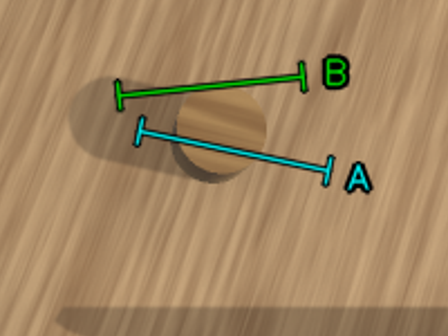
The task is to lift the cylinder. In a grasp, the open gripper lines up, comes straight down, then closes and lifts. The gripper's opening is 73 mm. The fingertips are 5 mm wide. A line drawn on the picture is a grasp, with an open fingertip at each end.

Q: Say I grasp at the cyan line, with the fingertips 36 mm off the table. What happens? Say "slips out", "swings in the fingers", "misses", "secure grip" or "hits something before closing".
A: misses
